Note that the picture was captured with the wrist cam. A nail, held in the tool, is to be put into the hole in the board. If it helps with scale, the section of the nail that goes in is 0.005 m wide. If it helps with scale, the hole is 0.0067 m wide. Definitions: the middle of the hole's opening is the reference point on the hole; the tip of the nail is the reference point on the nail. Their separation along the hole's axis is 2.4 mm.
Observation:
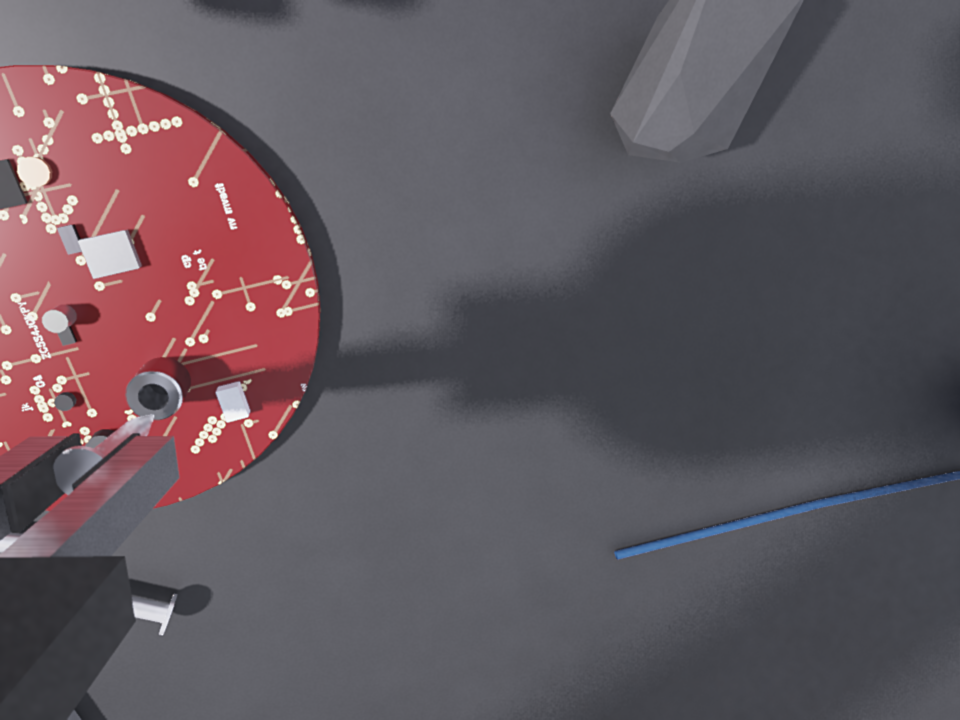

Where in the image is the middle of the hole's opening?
[153, 397]

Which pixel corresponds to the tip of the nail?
[152, 415]

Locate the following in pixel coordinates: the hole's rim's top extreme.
[151, 383]

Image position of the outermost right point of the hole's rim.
[168, 395]

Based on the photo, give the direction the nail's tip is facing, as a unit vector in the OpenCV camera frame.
[-0.02, -0.29, 0.96]

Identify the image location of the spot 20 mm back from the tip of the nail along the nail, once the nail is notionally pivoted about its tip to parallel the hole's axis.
[127, 454]

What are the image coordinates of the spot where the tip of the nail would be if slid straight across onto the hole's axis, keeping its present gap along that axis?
[150, 400]

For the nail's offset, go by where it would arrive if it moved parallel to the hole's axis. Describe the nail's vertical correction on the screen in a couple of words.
Move it up

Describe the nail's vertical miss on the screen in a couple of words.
Too far down

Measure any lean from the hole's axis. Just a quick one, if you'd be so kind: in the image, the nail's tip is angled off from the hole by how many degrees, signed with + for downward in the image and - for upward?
+2°

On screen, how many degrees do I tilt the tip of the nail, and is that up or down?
2°, up

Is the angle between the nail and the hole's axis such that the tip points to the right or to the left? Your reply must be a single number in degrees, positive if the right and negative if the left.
10

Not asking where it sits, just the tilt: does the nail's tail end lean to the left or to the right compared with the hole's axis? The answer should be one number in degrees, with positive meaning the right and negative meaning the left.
-10

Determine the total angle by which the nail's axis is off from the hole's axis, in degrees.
10
